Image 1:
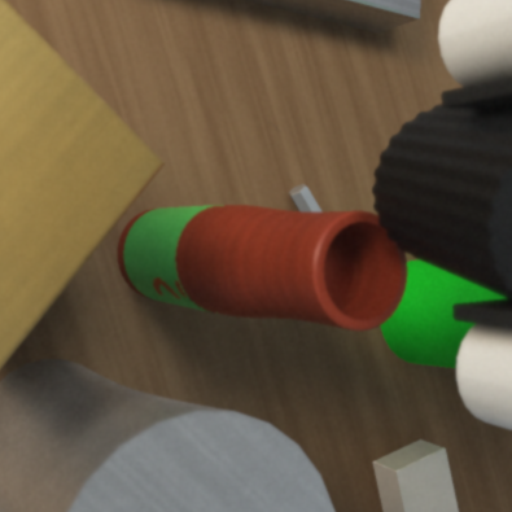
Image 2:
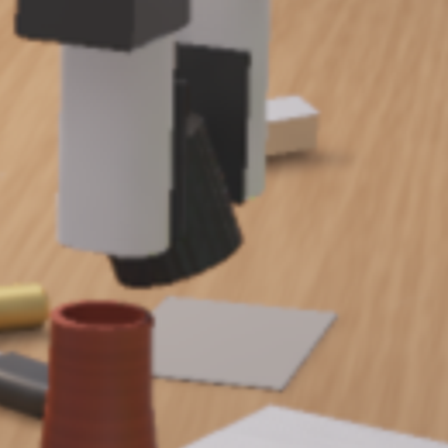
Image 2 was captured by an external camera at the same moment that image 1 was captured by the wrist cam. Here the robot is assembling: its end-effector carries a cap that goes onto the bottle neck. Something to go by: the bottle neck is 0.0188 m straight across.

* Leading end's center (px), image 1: (452, 183)
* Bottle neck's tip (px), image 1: (363, 270)
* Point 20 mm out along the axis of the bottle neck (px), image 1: (488, 281)
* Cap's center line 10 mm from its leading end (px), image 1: (502, 195)
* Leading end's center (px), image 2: (179, 259)
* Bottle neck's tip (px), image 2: (102, 313)
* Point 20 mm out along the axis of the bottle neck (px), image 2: (104, 206)
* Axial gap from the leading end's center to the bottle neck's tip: 8.4 mm
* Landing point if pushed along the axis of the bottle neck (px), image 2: (178, 303)
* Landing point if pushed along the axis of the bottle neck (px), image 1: (404, 187)

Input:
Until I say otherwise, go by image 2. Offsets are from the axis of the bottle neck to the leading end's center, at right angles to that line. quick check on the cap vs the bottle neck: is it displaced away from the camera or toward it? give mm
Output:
away from the camera, 8.1 mm

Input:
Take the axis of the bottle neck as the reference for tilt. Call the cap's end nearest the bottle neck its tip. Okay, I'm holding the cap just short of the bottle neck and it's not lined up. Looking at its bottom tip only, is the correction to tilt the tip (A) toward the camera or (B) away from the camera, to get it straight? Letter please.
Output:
A

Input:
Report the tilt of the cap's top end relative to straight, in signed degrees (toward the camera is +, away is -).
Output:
+5°

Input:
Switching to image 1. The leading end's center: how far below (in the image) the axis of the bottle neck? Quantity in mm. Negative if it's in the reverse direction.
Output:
-13.3

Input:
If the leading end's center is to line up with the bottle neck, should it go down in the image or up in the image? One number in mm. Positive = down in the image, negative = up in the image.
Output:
13.3

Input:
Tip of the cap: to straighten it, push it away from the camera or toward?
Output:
Toward

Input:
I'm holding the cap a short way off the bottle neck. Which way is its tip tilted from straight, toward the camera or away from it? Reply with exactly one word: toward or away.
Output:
away
